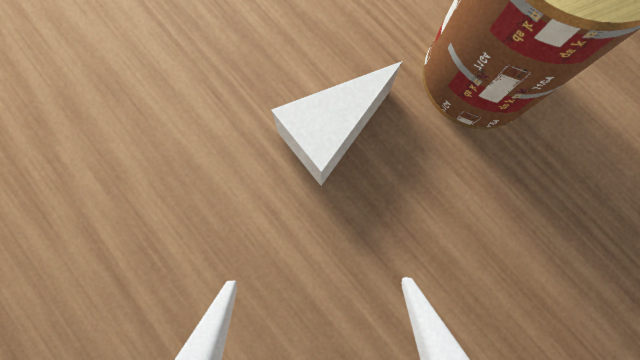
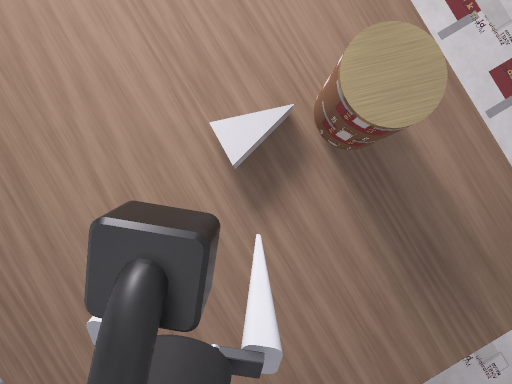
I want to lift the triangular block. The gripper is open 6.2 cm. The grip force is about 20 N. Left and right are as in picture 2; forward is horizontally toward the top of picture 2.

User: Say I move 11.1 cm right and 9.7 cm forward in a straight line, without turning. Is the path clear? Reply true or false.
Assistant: false
